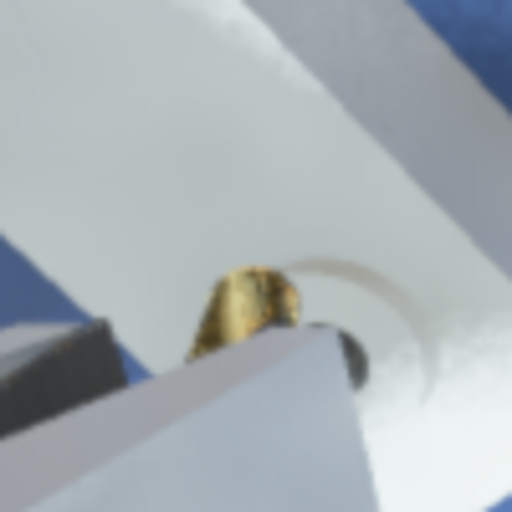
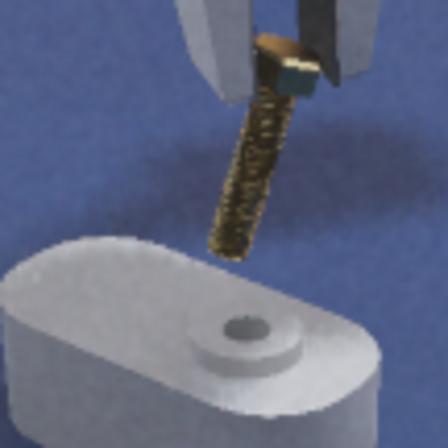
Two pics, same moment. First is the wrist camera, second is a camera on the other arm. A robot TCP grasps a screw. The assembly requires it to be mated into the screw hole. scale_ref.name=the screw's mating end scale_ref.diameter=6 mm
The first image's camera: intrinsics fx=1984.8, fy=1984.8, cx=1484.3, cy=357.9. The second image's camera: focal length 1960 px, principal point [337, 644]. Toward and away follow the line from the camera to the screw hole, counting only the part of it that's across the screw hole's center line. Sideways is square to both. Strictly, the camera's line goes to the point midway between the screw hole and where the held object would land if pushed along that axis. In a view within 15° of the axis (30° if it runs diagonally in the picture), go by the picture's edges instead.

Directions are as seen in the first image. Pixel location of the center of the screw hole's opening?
[324, 361]
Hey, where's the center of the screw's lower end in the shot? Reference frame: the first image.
[256, 300]
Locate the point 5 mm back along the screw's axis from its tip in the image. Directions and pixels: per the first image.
[248, 325]
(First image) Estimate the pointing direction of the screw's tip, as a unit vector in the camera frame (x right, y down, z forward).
[-0.39, -0.39, 0.83]
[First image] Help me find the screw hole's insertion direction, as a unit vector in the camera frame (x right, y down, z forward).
[-0.09, -0.42, 0.90]
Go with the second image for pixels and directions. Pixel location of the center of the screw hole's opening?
[246, 329]
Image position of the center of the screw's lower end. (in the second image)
[226, 252]
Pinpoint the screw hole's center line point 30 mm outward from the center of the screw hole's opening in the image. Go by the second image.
[244, 122]
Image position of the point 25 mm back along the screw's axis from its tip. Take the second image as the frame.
[279, 80]
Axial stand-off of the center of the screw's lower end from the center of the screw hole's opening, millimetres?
7 mm
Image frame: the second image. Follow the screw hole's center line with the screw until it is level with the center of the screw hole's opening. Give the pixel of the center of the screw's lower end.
[227, 299]
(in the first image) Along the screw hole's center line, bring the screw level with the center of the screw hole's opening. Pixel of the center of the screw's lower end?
[299, 264]
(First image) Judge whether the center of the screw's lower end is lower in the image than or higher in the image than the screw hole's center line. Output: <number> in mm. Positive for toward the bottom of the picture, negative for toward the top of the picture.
-7
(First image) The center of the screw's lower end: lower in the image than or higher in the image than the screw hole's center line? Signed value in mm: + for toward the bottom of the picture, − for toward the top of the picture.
-7
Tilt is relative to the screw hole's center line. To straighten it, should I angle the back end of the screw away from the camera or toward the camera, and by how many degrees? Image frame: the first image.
Away from the camera, 14 degrees
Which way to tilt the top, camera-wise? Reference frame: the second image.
Toward the camera.
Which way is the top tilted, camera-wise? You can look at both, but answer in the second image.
Away from the camera.
